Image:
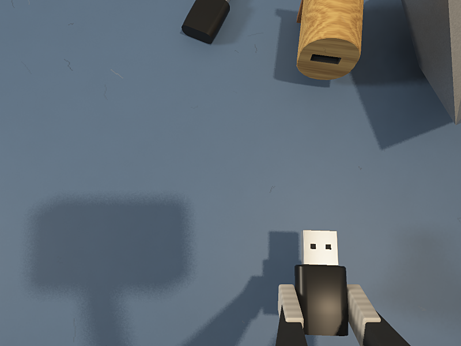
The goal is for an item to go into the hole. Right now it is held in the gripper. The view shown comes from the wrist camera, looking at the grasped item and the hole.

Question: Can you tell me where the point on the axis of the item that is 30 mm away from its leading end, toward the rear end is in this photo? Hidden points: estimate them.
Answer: (321, 321)
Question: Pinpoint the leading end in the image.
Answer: (318, 230)
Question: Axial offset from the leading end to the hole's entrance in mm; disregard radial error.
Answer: 73.3 mm
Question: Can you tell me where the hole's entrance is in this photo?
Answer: (325, 59)
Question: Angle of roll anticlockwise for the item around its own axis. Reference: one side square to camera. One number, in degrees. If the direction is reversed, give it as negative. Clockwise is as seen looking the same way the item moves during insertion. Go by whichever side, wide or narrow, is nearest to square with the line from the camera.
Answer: -13
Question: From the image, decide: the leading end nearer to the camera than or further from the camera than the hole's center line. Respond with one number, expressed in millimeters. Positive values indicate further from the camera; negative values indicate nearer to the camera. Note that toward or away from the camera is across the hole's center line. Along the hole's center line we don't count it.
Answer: -4.2
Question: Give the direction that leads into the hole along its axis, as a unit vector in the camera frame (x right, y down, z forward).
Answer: [0.14, -0.96, 0.24]
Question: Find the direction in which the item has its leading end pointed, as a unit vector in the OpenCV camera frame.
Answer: [0.03, -0.97, 0.26]
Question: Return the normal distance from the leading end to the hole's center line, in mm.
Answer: 5.0 mm
